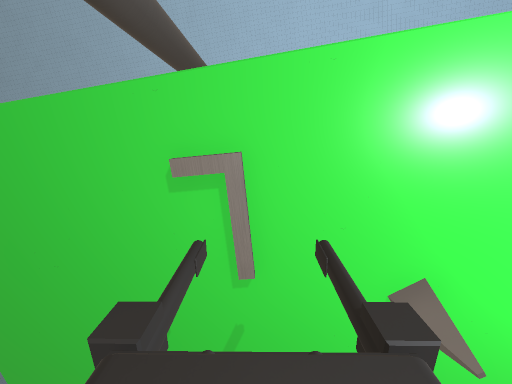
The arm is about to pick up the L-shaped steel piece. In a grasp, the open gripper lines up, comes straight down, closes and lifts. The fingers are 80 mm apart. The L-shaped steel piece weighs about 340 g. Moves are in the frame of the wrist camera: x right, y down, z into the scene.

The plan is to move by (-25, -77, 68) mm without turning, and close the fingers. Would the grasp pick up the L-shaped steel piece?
No.
